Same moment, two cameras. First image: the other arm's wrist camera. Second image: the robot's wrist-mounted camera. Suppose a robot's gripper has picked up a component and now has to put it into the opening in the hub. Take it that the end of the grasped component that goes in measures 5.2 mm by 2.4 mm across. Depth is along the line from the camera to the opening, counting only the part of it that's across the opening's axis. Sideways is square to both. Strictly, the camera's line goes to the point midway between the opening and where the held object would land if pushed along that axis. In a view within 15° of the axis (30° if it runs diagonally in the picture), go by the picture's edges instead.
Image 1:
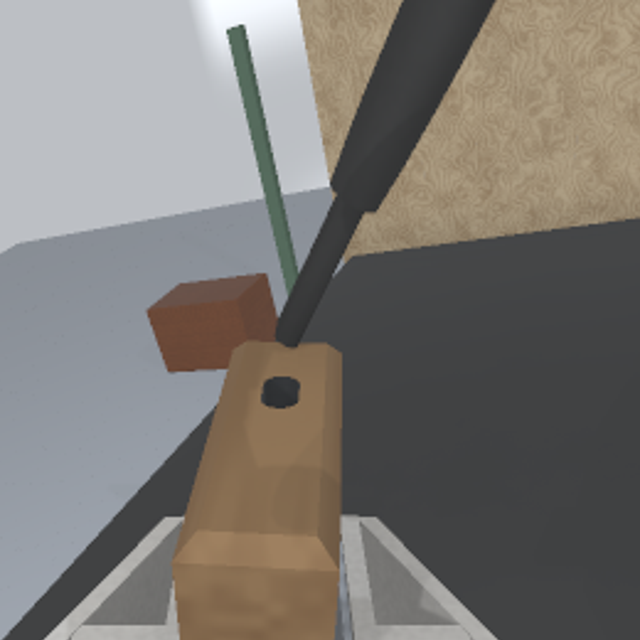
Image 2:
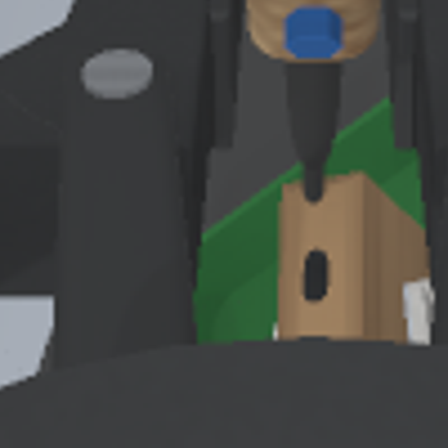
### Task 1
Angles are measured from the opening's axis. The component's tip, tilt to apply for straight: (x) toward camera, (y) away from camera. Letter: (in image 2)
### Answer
x
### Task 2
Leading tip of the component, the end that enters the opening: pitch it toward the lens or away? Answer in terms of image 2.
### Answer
Toward the lens
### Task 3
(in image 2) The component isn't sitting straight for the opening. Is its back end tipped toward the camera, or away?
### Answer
Toward
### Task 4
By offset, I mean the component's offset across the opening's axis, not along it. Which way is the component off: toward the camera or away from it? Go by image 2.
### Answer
Away from the camera, 7.0 mm.
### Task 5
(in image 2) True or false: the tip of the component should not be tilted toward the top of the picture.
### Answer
False
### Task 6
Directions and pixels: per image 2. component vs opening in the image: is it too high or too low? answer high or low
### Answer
high
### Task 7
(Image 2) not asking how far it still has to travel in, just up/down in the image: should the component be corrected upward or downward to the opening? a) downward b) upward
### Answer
a
